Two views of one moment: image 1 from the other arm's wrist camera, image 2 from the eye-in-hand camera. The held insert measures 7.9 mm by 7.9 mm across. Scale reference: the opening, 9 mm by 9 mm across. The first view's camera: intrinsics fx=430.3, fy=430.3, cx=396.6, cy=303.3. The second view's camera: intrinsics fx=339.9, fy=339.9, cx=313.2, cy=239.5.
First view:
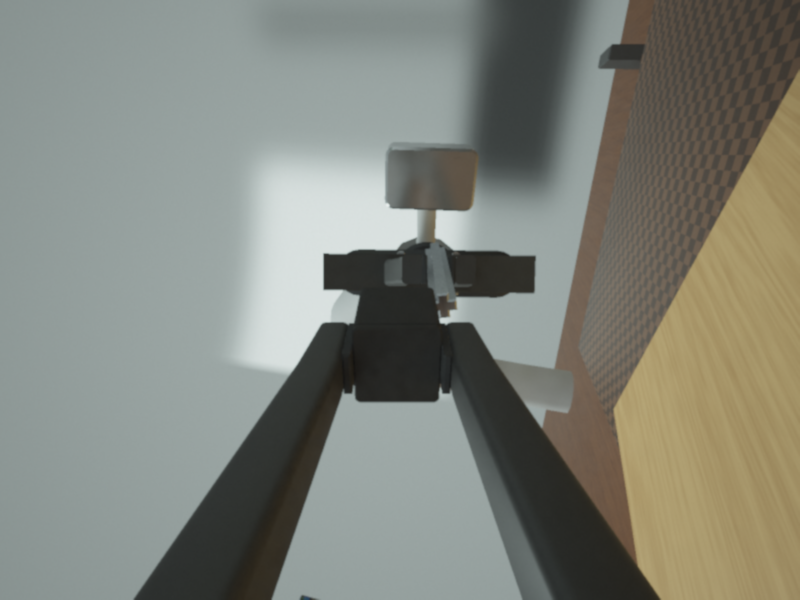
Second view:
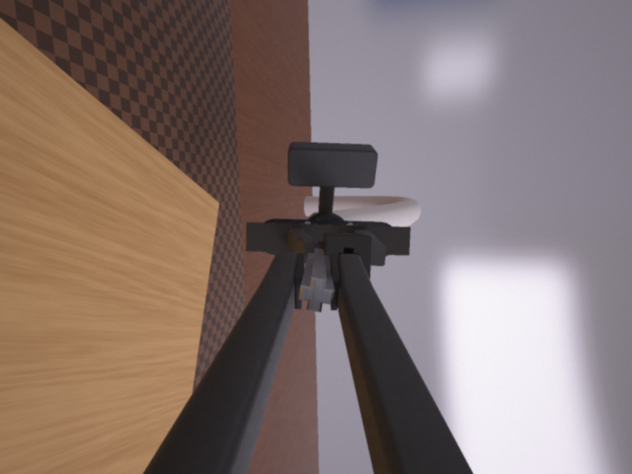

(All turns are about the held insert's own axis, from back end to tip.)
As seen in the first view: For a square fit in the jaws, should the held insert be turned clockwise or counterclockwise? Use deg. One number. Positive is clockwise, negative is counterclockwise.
7.3
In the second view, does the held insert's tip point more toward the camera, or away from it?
away
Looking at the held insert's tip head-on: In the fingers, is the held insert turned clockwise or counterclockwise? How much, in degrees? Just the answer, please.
counterclockwise, 7.3°
